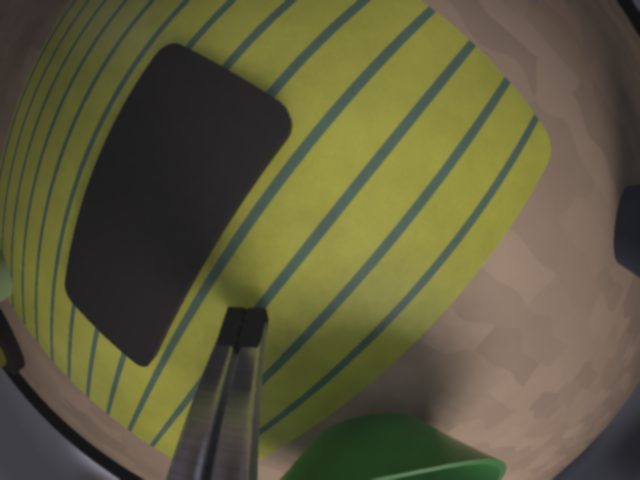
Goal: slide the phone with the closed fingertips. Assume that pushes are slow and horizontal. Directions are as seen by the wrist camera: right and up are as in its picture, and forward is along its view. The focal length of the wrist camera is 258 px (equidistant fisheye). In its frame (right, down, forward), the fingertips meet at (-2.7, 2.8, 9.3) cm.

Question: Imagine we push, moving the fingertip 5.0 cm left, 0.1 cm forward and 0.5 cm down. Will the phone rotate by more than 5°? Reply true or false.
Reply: true
